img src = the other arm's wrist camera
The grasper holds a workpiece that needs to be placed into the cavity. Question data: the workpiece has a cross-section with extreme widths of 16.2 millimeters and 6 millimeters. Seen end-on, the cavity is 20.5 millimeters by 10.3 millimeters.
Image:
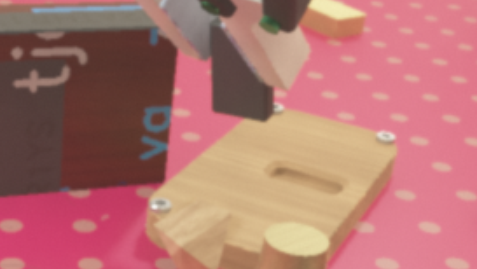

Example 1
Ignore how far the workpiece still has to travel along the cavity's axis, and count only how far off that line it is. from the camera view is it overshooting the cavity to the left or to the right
to the left
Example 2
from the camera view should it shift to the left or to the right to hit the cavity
to the right
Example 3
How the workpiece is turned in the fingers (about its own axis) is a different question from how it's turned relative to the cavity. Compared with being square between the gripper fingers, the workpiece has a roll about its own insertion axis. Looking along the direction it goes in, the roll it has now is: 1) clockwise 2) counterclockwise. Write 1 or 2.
2
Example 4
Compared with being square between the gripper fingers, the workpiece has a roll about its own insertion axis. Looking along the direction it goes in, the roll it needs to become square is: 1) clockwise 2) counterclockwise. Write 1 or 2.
1
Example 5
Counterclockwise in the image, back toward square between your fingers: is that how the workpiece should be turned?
No
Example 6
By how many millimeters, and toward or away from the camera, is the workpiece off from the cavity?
7 mm toward the camera.
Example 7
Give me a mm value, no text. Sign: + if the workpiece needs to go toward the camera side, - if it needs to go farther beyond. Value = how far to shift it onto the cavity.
-7
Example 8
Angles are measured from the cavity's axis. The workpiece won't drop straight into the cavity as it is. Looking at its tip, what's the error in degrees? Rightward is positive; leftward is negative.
+7°
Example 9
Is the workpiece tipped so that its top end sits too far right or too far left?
left
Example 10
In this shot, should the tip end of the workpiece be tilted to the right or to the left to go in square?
It should be tilted to the left.
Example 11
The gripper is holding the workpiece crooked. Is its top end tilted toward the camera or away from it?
toward
